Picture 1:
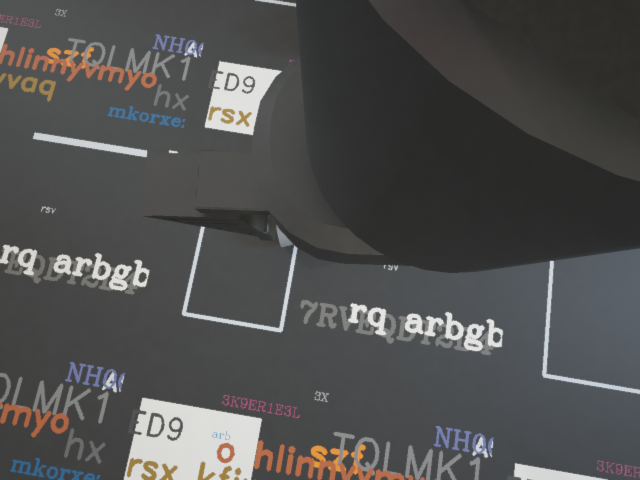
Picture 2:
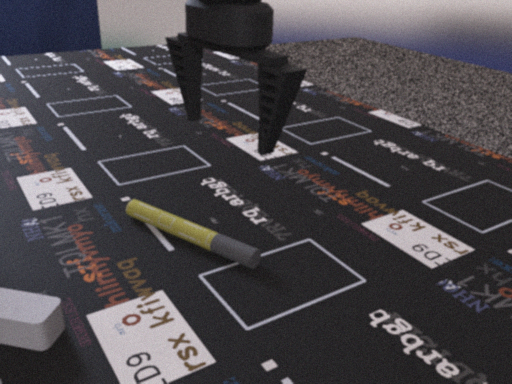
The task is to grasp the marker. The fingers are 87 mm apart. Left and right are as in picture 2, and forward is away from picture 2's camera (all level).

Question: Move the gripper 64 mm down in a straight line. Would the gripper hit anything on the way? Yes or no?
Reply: No
